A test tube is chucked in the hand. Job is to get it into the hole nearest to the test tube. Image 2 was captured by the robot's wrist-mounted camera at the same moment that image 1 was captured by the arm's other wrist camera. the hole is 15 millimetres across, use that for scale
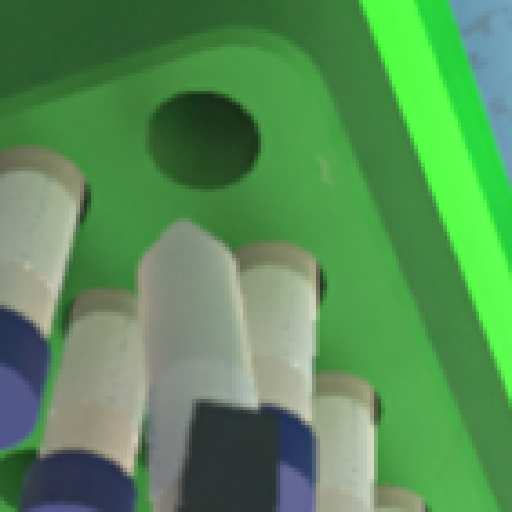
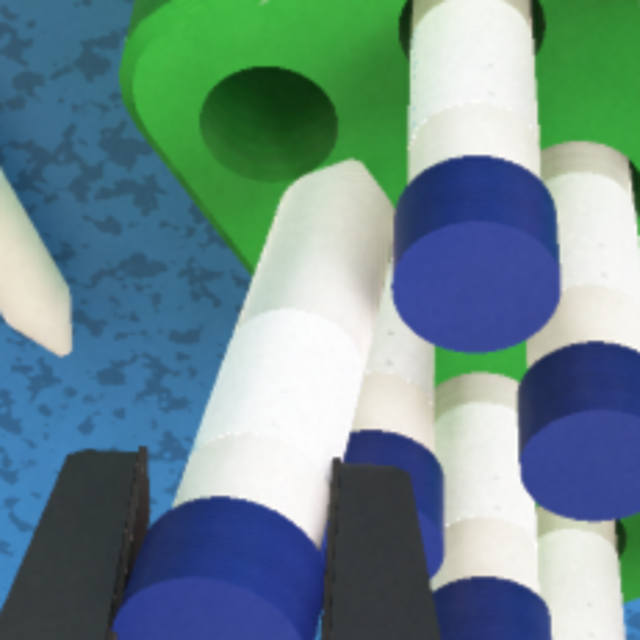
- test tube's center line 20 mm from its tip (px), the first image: x=191, y=316

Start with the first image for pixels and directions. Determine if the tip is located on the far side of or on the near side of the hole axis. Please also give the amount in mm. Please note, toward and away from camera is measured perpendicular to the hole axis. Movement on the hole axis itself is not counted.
far side, 9.2 mm

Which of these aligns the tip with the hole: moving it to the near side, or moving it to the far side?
near side
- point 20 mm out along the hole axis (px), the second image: x=255, y=240
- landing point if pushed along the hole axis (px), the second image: x=354, y=134
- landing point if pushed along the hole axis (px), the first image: x=187, y=199
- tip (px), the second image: x=352, y=172
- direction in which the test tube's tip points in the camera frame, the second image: [0.17, -0.57, 0.80]

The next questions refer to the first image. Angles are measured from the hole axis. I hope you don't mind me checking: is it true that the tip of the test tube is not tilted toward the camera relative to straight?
Yes

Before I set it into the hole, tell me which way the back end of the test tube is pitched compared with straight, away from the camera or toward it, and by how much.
Toward the camera by 6°
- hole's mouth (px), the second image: x=268, y=125

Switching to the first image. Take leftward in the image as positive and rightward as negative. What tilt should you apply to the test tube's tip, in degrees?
-8°

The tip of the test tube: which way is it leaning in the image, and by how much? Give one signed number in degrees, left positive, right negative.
8°
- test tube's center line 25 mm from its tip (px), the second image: x=315, y=296
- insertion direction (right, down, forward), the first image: [0.06, -0.68, 0.73]
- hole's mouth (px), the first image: x=203, y=141
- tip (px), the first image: x=182, y=229

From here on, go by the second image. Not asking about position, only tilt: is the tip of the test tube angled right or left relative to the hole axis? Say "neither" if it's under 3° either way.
right

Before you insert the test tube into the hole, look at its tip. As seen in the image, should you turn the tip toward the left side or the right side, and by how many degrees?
The left side, 7 degrees
